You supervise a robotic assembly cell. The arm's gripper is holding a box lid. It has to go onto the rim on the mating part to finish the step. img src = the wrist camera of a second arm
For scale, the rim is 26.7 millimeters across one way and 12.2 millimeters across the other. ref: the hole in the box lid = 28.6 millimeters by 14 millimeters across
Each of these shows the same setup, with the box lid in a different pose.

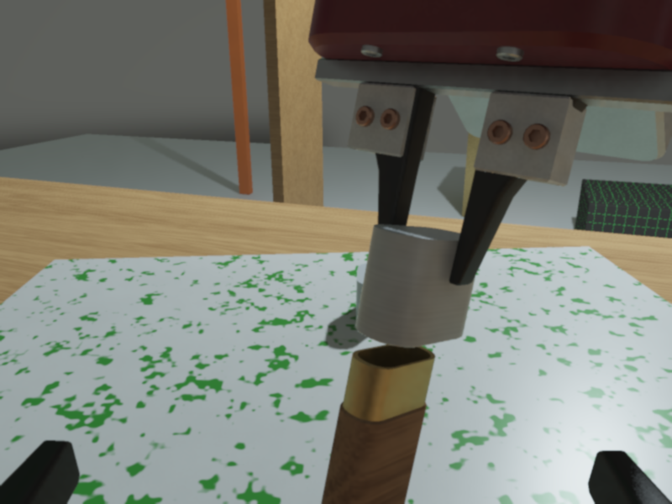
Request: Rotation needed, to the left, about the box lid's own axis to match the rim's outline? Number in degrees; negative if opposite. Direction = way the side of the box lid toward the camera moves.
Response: -1
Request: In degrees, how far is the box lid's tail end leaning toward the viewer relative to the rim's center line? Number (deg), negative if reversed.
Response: 0
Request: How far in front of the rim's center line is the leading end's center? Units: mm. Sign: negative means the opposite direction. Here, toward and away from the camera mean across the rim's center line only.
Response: 2.0
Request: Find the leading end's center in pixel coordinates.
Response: [410, 330]

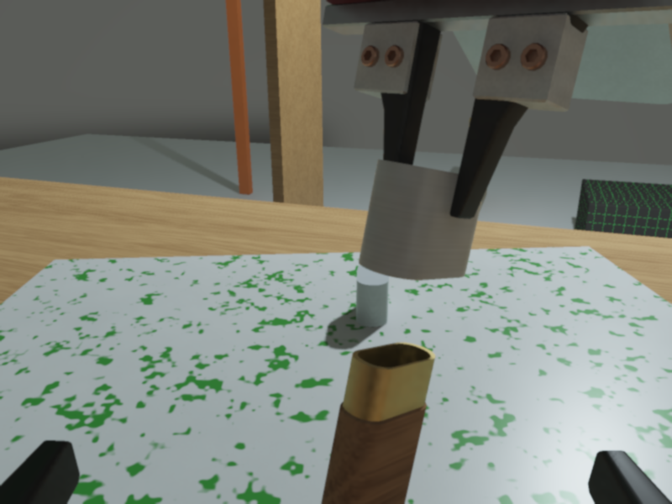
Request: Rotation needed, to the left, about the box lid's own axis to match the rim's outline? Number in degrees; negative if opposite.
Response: 0
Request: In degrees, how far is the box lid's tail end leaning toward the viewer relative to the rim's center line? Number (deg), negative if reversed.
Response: 0
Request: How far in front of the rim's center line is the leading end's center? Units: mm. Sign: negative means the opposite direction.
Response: 0.0
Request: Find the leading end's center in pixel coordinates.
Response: [413, 269]

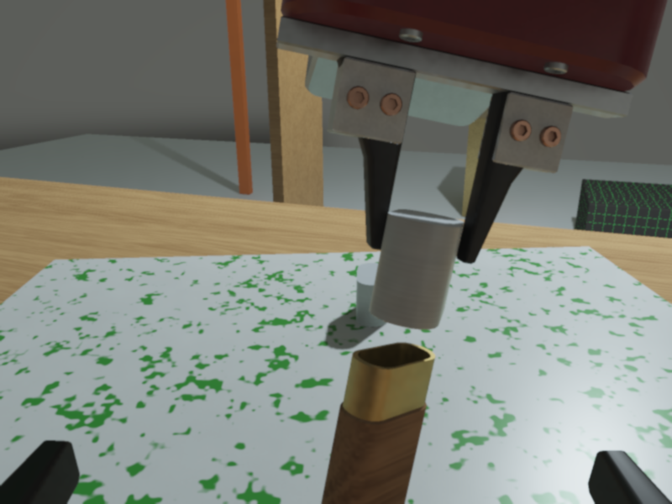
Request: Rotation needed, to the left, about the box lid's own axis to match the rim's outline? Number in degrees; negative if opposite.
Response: 29
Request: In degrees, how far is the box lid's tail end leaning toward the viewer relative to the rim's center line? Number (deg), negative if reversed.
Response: 0
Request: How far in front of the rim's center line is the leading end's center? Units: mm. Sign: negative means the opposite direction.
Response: -5.6
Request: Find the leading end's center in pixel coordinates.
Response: [408, 310]

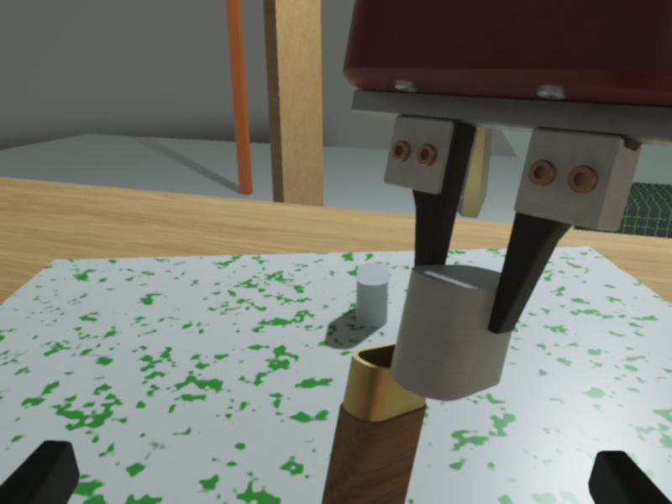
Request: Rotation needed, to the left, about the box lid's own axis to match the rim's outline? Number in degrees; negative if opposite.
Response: 1
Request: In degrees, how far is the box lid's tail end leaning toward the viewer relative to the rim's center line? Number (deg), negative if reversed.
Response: 0
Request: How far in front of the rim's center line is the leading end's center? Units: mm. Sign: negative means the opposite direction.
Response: 8.9
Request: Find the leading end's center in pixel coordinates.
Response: [446, 377]

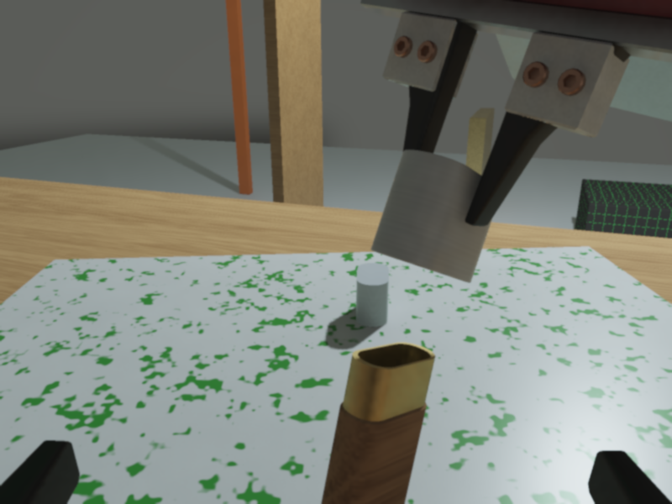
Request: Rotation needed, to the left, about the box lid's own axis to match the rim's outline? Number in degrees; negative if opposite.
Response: 0
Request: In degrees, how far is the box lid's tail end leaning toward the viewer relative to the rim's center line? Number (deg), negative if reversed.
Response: -10
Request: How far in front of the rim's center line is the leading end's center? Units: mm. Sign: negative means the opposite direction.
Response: -1.0
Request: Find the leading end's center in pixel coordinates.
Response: [421, 267]
